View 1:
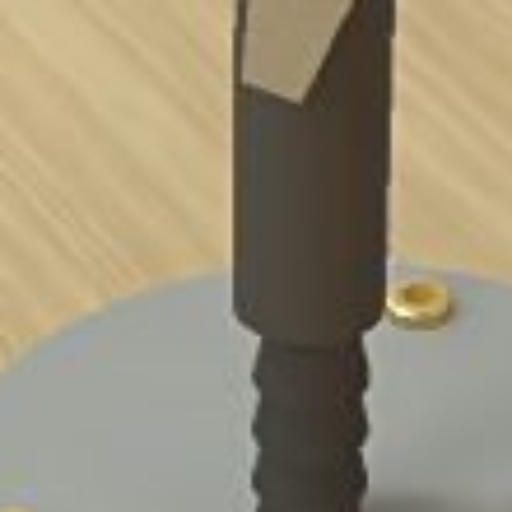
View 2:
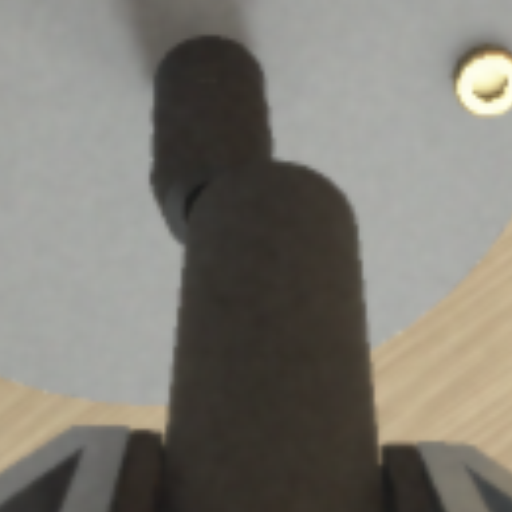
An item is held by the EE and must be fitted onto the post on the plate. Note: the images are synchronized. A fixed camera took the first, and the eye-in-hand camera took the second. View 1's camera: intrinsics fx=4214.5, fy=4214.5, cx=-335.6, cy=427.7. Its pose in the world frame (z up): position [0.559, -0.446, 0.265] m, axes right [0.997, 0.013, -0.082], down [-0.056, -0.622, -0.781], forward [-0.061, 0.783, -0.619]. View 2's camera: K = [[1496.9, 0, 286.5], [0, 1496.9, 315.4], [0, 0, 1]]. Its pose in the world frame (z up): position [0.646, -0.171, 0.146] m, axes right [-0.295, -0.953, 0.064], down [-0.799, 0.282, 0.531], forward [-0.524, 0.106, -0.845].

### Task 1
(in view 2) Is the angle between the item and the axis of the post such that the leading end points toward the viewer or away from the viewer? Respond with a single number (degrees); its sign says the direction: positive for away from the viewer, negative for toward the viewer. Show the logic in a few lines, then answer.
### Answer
Leading end at (272, 235)
30 mm back along its center line: (271, 491)
If it were straight, that would be at (301, 487)
The difference has a component of 2.1 px away from the viewer
At about 13.55 px/mm, that's 2.1 / 13.55 = 0.2 mm
Its back end leans asin(0.2 / 30) = 0° that way
Answer: 0
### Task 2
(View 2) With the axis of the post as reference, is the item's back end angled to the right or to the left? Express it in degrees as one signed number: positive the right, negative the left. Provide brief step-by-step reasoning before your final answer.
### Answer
Leading end at (272, 235)
30 mm back along its center line: (271, 491)
If it were straight, that would be at (301, 487)
The difference has a component of 29.7 px to the left
At about 17.29 px/mm, that's 29.7 / 17.29 = 1.7 mm
Its back end leans asin(1.7 / 30) = 3° that way, so its leading end points to the right
Answer: -3
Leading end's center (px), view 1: (308, 306)
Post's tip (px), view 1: (312, 324)
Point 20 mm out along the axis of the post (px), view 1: (315, 132)
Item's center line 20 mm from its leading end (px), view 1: (312, 103)
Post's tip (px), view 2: (215, 210)
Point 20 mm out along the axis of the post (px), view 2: (222, 353)
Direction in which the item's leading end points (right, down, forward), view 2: [-0.01, -0.54, 0.84]
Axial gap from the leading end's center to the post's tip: 5.0 mm
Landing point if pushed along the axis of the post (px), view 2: (268, 204)
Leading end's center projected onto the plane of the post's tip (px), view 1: (308, 353)
